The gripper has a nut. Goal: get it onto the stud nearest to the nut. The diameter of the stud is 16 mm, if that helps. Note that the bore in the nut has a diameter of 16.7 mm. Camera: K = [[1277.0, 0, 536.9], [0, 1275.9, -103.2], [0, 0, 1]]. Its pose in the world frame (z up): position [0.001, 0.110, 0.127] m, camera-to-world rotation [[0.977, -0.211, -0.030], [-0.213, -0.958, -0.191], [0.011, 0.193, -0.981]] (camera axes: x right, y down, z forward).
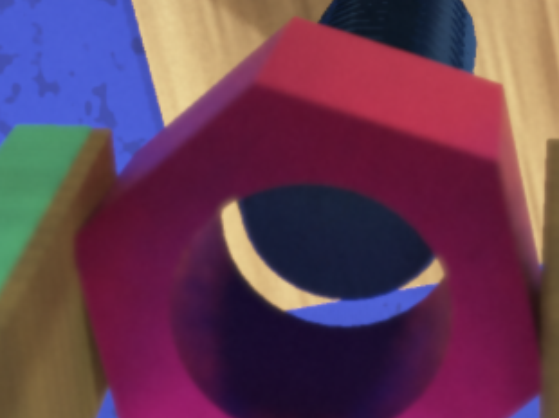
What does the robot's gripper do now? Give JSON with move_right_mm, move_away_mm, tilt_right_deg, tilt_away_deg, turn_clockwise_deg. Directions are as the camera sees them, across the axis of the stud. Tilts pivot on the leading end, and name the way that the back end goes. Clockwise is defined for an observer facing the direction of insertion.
{"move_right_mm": 0.0, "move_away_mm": 0.0, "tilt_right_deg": 0, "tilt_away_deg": 0, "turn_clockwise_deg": 0}

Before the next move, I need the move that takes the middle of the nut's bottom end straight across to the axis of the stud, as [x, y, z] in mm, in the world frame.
[0.0, 0.0, 0.0]

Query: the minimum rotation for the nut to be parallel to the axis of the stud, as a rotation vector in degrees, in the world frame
[0, 0, 0]

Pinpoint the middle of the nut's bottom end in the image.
[342, 215]

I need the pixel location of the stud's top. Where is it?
[345, 204]

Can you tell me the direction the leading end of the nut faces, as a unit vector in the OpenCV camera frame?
[-0.01, -0.19, 0.98]

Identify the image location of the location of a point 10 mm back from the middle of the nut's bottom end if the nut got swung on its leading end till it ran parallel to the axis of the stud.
[320, 286]

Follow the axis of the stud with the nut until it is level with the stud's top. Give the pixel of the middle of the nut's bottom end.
[346, 204]

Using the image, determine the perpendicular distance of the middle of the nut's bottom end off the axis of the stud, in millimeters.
0.0
